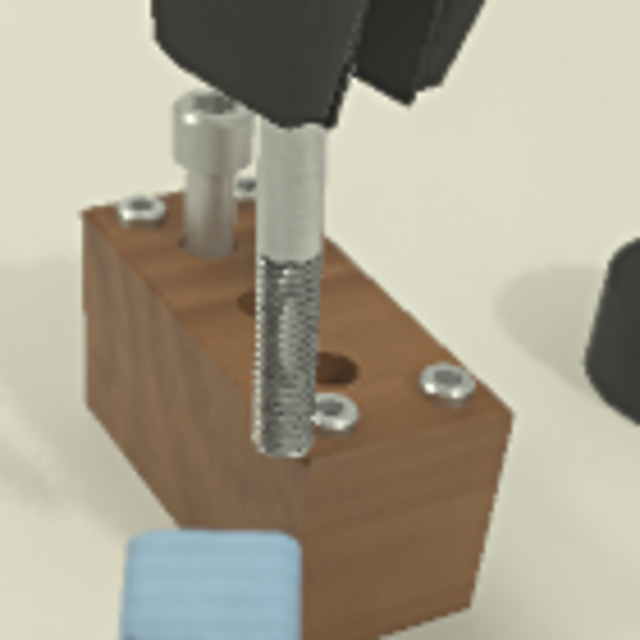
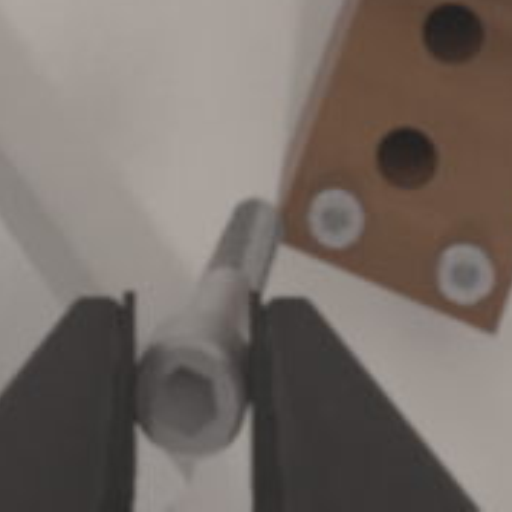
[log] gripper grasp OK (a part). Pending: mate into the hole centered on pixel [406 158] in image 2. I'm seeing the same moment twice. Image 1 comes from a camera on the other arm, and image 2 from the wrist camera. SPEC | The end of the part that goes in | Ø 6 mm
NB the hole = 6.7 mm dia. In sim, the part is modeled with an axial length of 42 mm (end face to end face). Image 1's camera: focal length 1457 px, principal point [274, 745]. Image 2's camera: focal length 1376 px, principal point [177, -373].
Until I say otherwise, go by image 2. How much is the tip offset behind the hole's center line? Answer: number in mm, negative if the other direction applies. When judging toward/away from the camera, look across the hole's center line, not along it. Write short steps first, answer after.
Image 2: tip at [256, 225], hole at [406, 158]
Image 1: tip at [283, 441], hole at [329, 369]
Let g be the gap along the axis, d the offset away from image 2's camera, and s the offset to the right in image 2
s ≈ -15.7 mm
In image 2 it looks 5.1 mm out along the axis: 0.28 g + 0.95 d + 0.17 s = 5.1
In image 1 it looks -7.2 mm out along the axis: 0.84 g - 0.33 d + 0.42 s = -7.2
Solving: g = 2.2 mm, d = 7.5 mm
Answer: 7.5

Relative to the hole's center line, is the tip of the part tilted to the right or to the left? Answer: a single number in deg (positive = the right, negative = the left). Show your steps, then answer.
Tip at [256, 225]
30 mm back along its center line: [210, 339]
If it were straight, that would be at [234, 346]
The difference has a component of 23.7 px to the left
At about 11.69 px/mm, that's 23.7 / 11.69 = 2.0 mm
Its tail end leans asin(2.0 / 30) = 4° that way, so its tip points to the right
Answer: 4
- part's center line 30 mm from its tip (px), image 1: [292, 148]
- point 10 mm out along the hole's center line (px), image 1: [338, 285]
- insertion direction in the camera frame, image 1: [-0.07, 0.68, 0.73]
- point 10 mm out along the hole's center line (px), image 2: [411, 188]
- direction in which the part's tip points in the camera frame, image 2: [0.19, 0.10, 0.98]
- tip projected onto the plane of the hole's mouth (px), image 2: [258, 217]
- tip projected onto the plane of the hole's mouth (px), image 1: [281, 459]
